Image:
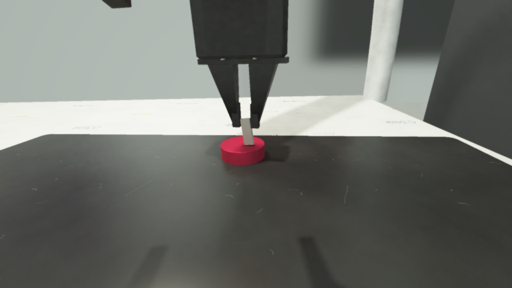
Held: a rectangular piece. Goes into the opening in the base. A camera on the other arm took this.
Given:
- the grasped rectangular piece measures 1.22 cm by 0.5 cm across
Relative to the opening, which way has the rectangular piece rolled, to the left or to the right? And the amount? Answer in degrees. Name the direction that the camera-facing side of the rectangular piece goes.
Can't tell exactly from this view: somewhere between 16 degrees left and 32 degrees right. A closer look or another angle would help.

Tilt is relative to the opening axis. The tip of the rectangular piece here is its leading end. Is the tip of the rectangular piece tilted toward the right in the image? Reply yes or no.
yes

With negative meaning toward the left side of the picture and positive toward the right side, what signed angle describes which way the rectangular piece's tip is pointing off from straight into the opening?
+7°

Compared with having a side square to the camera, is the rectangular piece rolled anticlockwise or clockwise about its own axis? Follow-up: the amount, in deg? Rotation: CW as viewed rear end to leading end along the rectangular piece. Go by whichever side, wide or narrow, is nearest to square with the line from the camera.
Unclear from this view: somewhere between 39 degrees clockwise and 8 degrees anticlockwise. I'd look again from closer, or from another side.

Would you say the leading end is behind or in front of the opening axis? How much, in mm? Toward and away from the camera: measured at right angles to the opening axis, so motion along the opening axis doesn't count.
Can't tell exactly from this view: probably between 9 mm in front and 5 mm behind. I'd look again from closer, or from another side.

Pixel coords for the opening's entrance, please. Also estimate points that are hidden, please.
(249, 145)

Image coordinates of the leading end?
(249, 144)

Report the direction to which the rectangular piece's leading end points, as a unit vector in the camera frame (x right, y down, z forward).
[0.14, 0.93, 0.35]

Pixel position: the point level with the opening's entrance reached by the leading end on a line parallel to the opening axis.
(249, 144)
